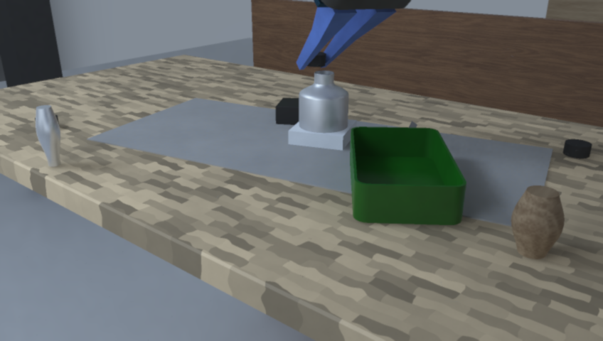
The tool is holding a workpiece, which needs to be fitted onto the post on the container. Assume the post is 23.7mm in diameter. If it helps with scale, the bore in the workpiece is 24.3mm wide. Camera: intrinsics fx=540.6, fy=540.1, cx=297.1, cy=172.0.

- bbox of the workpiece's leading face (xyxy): [302, 62, 325, 67]
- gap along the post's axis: 7 mm
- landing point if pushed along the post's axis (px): (313, 70)
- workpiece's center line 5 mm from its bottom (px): (314, 60)
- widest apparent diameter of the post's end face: 19 px
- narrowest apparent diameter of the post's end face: 4 px
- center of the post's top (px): (324, 72)
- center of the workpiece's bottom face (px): (313, 64)
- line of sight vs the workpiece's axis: 79 degrees

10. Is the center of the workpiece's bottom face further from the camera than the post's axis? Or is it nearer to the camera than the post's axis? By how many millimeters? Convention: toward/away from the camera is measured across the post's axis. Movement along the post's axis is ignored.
Unclear from this view: probably between 8 mm nearer and 15 mm further. I'd look again from closer, or from another side.

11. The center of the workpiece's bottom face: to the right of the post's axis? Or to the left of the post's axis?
left

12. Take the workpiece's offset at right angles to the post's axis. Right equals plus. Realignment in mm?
13 mm
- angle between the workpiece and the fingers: 43 degrees
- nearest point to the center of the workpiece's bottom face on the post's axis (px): (324, 66)
